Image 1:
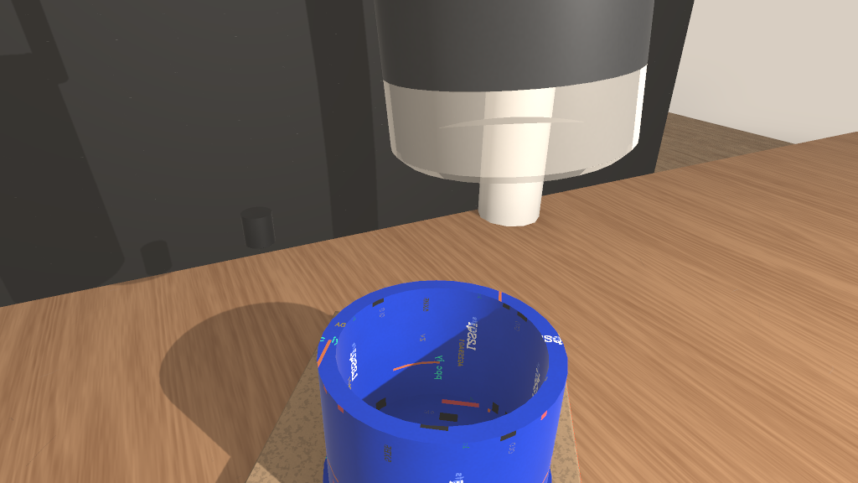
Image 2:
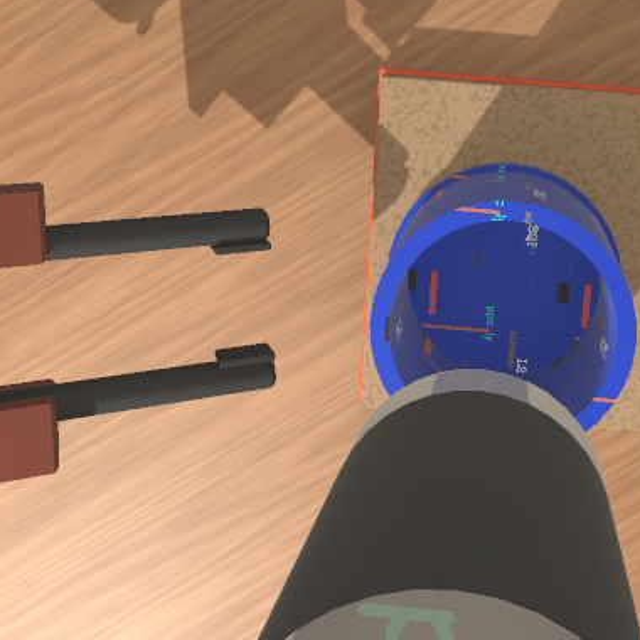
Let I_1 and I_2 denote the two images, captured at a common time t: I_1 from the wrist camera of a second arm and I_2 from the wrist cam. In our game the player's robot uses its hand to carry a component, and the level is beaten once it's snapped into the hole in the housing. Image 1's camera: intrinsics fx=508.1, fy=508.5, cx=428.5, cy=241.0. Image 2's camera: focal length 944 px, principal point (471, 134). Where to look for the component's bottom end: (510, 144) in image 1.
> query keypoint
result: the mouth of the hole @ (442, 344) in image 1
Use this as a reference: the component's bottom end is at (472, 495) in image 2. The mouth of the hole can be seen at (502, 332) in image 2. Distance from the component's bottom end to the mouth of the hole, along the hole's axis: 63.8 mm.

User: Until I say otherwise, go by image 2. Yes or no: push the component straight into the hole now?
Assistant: No. Tilt the component's rear end 6° farther from the camera, pivoting on its leading end. Move the component 0.0051 m right and 0.0142 m closer to the camera. Then push it straight in.
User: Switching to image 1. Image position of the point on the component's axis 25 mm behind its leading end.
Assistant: (509, 27)
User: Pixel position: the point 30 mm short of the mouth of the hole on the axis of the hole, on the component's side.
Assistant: (445, 256)
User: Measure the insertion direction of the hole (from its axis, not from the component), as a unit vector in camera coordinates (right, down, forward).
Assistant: [-0.02, 0.89, 0.45]
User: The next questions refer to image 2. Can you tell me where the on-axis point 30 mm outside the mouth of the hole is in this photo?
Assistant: (501, 373)
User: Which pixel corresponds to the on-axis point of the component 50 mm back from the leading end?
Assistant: (459, 623)
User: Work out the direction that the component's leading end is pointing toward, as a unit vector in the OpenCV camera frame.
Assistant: [0.04, -0.02, 1.00]
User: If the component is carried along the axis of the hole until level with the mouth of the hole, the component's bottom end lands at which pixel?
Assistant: (481, 380)
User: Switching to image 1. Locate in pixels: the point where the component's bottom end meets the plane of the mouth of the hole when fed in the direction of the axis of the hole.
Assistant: (489, 359)
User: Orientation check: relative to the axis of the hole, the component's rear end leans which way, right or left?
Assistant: left
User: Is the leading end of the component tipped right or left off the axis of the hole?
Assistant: right
